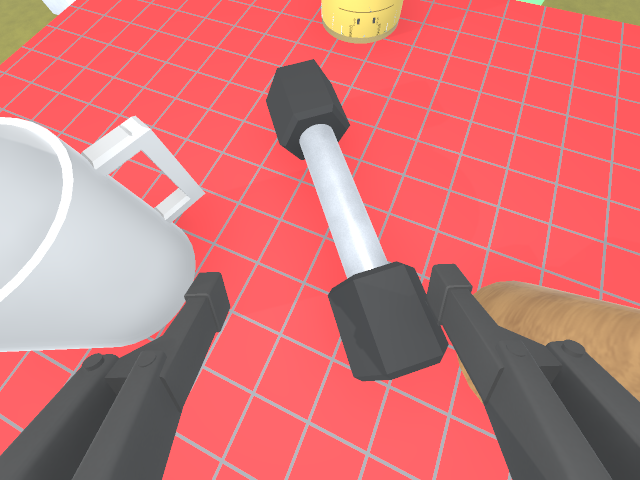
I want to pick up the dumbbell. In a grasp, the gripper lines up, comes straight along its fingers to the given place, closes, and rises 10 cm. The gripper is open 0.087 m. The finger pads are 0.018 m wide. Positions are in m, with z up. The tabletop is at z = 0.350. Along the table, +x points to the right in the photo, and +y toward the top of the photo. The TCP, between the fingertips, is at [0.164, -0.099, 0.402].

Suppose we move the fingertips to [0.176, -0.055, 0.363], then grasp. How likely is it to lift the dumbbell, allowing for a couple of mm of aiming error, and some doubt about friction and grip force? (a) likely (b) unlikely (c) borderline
c

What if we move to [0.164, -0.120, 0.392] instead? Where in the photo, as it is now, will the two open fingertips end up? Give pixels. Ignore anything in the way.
[229, 340] and [426, 334]

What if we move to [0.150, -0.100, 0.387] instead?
[209, 297] and [388, 291]
